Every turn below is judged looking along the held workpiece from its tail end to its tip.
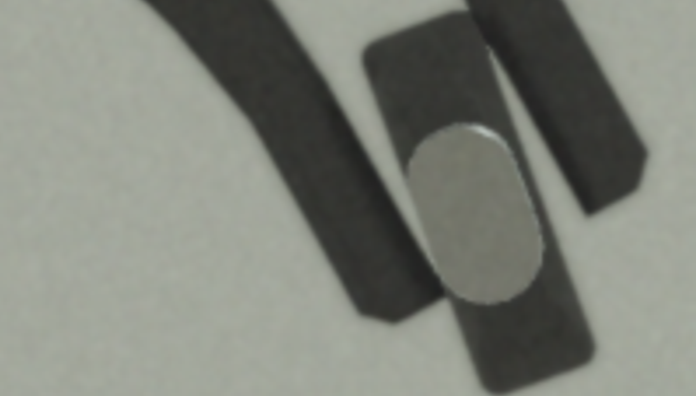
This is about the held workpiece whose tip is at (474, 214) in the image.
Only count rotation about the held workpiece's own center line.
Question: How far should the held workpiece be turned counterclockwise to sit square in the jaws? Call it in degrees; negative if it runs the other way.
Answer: -9
